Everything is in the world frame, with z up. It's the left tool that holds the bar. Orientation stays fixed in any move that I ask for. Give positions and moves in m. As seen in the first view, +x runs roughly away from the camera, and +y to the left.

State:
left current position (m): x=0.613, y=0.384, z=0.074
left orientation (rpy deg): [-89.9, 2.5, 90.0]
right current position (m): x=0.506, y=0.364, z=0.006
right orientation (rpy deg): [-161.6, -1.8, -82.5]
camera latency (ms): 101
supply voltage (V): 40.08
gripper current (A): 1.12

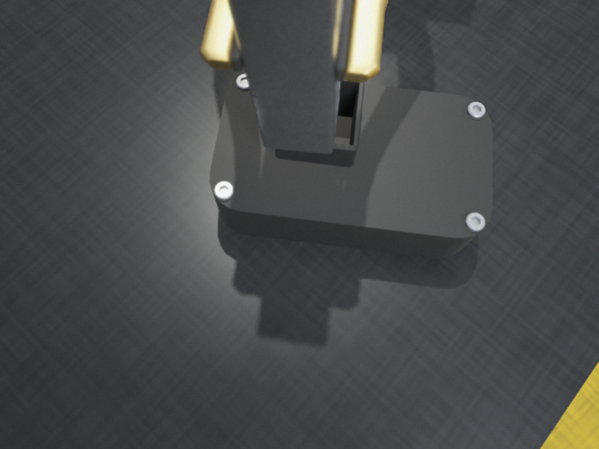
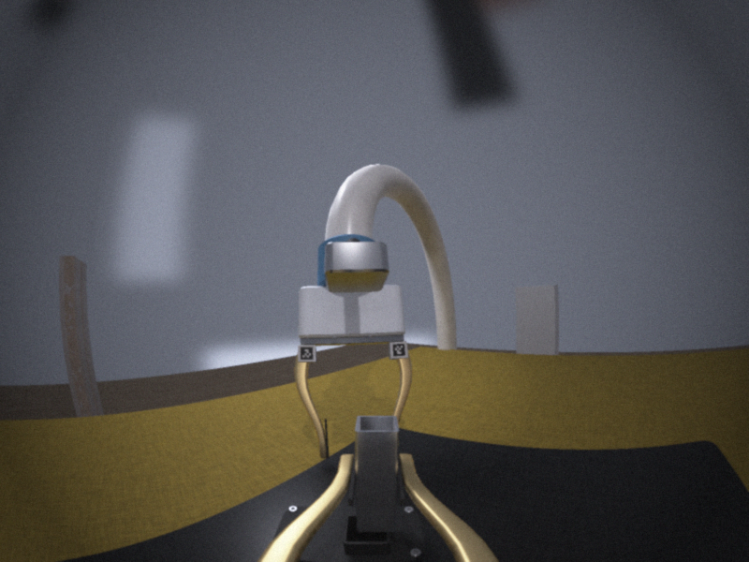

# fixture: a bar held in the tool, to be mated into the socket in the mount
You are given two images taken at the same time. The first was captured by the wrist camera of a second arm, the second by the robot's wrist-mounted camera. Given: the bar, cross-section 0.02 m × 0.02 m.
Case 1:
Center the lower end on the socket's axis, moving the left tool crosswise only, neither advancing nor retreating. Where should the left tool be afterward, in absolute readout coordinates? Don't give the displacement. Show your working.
Now at x=0.613, y=0.384, z=0.074
Move by x=0.005, y=-0.005, z=0.000
x: 0.613 + 0.005 = 0.618
y: 0.384 - 0.005 = 0.379
z: 0.074 + 0.000 = 0.074
Final answer: x=0.618, y=0.379, z=0.074
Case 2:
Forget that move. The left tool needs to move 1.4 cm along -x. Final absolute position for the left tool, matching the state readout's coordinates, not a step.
x=0.599, y=0.384, z=0.074
